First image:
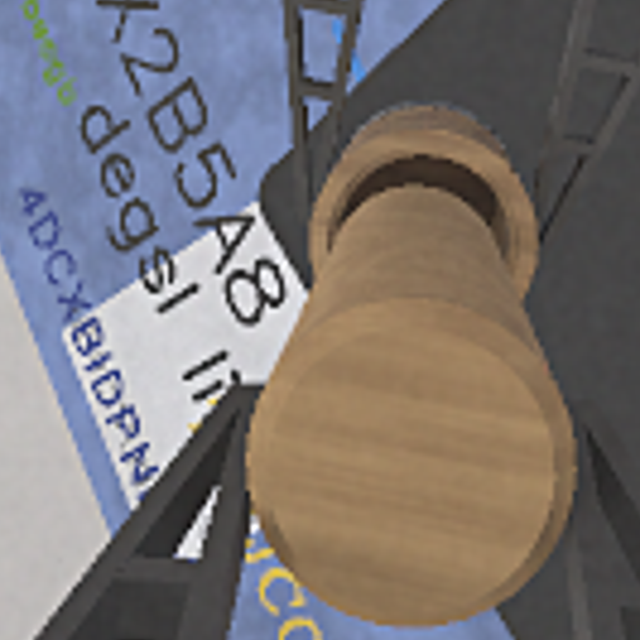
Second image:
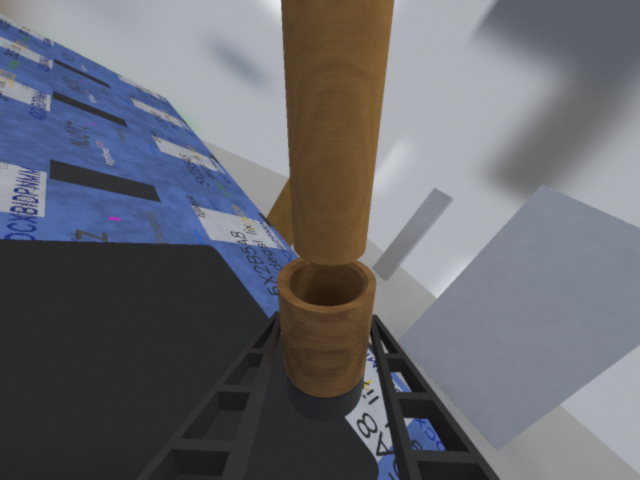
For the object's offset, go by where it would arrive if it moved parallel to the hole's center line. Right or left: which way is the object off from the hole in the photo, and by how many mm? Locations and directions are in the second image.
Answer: Right, 0.8 mm
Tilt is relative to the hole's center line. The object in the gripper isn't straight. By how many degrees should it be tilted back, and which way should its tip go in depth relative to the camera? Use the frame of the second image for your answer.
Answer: 3°, tip toward the camera
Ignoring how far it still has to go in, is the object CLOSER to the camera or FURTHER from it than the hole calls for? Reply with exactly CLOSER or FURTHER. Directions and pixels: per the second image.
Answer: FURTHER
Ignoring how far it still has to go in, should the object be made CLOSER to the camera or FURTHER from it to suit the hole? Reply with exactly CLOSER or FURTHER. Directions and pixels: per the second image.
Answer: CLOSER
